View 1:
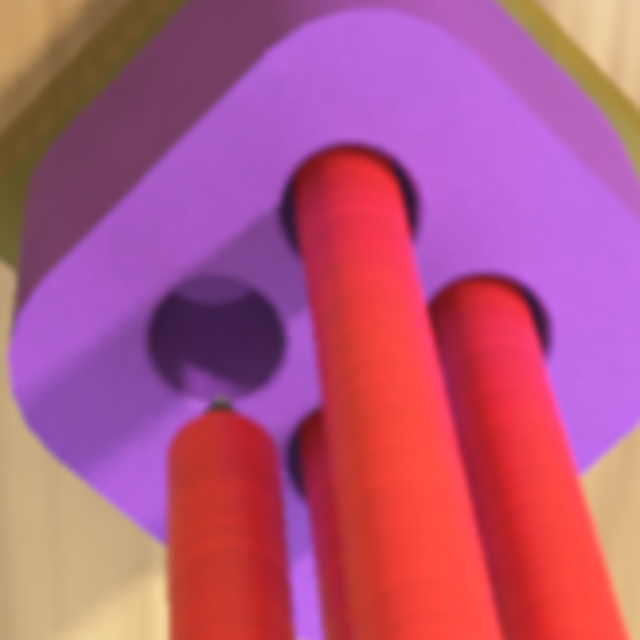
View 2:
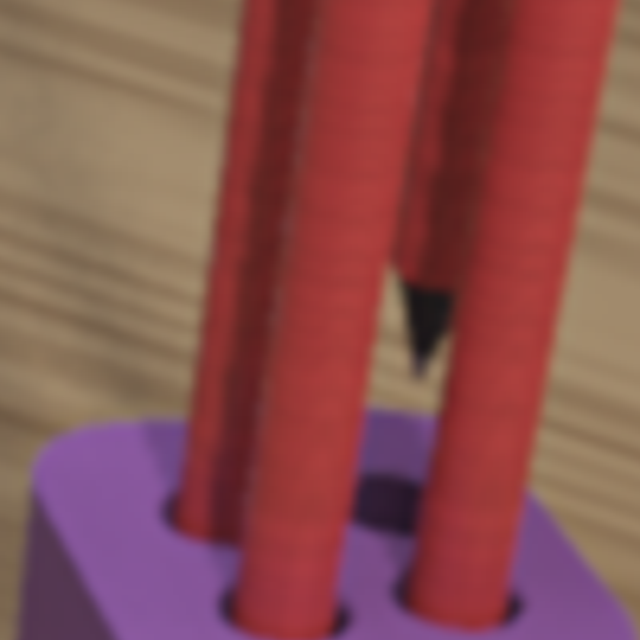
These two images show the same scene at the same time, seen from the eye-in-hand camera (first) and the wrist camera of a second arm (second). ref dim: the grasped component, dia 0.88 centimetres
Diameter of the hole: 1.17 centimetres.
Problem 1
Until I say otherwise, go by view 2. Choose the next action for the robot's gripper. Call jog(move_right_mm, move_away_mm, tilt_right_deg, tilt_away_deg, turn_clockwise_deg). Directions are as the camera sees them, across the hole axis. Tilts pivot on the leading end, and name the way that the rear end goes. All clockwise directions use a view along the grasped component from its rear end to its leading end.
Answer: jog(-0.7, 0.3, 0, 0, 0)
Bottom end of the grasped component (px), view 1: (219, 400)
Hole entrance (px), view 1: (216, 343)
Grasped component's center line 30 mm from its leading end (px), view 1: (229, 579)
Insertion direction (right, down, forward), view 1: [-0.15, -0.56, 0.82]
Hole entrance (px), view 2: (390, 501)
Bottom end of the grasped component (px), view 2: (418, 379)
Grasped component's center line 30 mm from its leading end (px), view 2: (469, 72)
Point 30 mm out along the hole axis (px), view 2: (439, 207)
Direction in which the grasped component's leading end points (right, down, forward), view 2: [-0.06, 0.85, 0.53]
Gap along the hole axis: 13.1 mm
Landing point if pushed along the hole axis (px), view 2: (397, 503)
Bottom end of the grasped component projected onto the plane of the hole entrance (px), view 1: (216, 335)
